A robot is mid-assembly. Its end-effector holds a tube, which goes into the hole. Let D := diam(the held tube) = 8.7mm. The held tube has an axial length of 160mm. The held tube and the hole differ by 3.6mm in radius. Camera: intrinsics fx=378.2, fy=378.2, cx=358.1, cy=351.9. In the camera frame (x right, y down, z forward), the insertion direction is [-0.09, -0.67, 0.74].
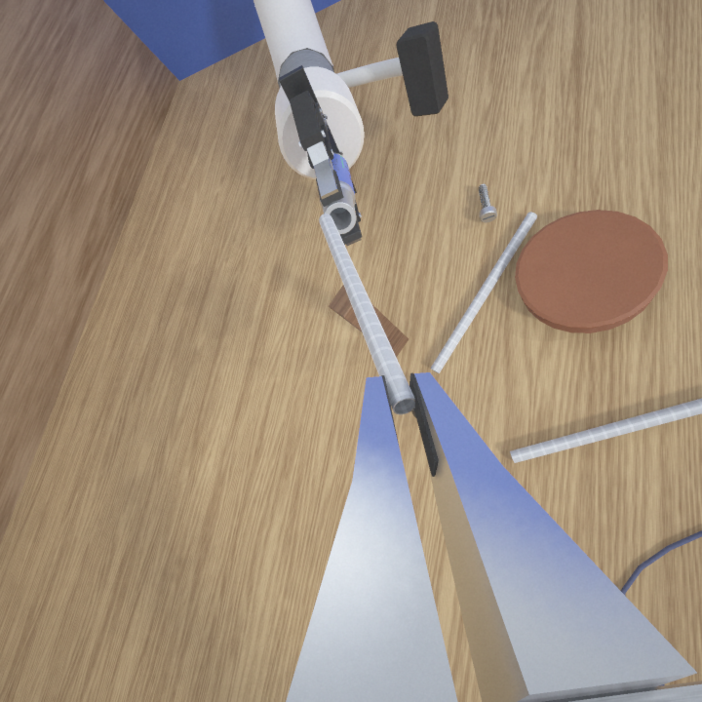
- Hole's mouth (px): [340, 218]
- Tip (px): [325, 220]
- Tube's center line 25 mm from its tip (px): [332, 237]
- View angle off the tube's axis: 24.5°
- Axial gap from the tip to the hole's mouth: 19.2 mm
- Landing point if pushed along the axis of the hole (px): [325, 208]
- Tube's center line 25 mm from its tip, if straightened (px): [326, 237]

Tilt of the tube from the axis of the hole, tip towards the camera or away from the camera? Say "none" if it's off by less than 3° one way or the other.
none

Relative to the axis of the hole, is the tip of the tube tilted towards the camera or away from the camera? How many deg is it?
0.9° towards

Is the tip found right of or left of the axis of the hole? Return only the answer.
Left

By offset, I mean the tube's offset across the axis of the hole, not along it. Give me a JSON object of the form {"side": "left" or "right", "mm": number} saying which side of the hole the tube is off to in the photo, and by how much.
{"side": "left", "mm": 9.8}

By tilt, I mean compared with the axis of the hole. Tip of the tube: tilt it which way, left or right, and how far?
8.4° to the right

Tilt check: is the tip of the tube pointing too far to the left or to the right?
left

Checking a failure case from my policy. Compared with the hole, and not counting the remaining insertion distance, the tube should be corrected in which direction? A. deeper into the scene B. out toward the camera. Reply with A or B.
A
